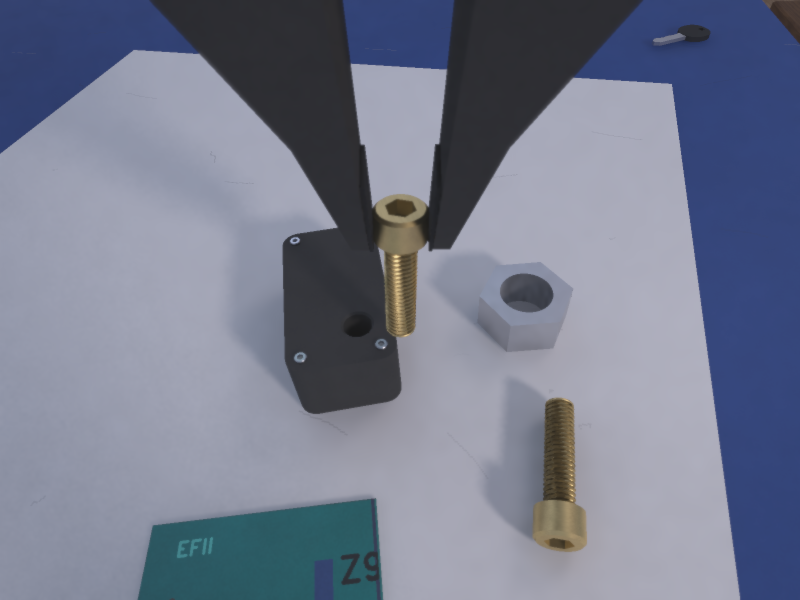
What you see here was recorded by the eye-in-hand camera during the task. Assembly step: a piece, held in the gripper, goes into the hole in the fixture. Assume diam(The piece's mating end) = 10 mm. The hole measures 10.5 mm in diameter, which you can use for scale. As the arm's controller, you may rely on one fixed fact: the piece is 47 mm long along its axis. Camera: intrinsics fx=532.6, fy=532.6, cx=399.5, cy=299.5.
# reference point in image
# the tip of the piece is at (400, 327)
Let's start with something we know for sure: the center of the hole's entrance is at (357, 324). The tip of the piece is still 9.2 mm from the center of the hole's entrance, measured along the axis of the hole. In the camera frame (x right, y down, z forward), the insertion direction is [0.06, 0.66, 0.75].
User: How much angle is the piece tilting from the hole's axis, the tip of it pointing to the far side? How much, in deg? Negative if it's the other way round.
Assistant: -4

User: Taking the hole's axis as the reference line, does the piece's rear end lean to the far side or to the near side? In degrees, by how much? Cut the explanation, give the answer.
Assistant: 4° to the far side

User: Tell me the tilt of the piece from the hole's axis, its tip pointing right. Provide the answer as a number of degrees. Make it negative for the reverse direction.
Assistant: -4

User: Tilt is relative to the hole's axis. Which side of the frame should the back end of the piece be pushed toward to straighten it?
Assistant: Left
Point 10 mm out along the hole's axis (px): (353, 305)
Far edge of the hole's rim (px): (356, 313)

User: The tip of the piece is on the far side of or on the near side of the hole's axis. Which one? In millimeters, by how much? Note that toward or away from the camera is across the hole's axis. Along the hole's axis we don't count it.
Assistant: 11 mm to the near side
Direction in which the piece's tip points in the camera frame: [0.00, 0.72, 0.70]
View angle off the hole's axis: 40°
